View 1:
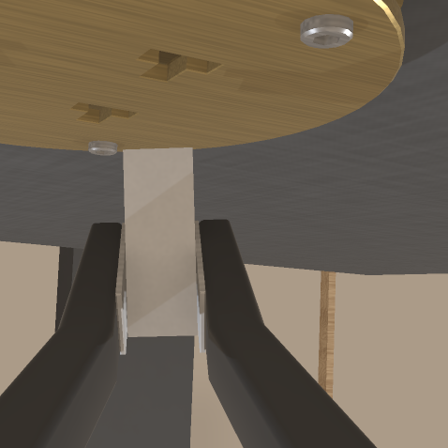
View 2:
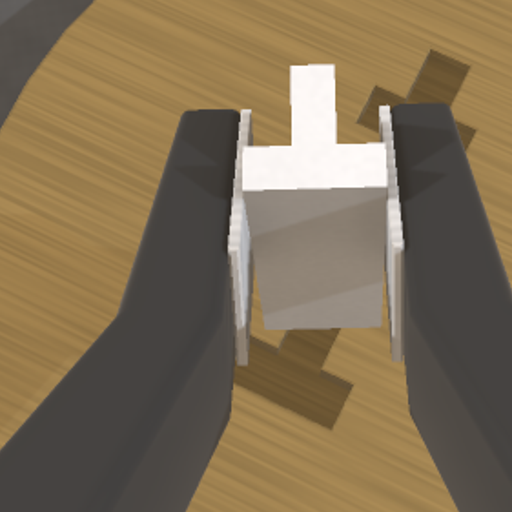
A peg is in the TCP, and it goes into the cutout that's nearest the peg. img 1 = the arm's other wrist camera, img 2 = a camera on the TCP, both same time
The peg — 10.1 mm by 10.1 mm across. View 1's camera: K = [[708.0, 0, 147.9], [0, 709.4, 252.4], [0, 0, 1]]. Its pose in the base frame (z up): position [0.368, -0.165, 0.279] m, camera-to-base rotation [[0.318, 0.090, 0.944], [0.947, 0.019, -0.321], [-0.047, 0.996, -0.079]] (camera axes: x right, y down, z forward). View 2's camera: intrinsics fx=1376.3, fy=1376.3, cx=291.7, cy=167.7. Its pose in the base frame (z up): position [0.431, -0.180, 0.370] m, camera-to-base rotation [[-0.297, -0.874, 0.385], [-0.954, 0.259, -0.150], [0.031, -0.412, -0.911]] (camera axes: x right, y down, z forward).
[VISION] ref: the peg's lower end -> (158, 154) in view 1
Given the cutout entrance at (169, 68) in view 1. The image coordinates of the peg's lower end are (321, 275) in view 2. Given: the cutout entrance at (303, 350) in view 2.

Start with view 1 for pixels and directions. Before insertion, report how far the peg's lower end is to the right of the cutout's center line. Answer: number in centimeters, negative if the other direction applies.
-0.12
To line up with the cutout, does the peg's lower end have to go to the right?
yes
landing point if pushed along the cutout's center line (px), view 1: (161, 75)
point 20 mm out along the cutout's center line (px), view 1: (163, 202)
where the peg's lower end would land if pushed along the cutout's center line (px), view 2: (315, 318)
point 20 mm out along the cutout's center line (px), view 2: (312, 279)
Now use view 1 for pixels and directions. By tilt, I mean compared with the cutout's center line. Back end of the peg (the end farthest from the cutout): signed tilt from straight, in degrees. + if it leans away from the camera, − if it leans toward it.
3°
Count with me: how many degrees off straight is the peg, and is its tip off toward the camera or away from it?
3 degrees, toward the camera.
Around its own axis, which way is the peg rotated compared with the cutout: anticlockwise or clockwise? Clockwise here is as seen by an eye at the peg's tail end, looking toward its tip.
anticlockwise
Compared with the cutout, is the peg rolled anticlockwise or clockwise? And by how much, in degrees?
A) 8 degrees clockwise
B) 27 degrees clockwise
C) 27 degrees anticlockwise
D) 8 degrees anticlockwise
C
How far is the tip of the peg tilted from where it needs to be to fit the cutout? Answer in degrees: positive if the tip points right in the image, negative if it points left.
-4°
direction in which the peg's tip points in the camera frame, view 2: [0.04, 0.46, 0.89]
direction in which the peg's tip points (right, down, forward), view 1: [-0.03, -1.00, 0.02]
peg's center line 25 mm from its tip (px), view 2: (314, 138)
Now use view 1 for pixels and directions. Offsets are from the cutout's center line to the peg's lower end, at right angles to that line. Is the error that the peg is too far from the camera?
Yes
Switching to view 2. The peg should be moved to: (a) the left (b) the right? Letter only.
a
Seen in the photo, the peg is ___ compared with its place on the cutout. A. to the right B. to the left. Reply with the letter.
A
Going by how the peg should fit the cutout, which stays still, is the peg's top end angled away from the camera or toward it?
The top end is angled 3 degrees away from the camera.
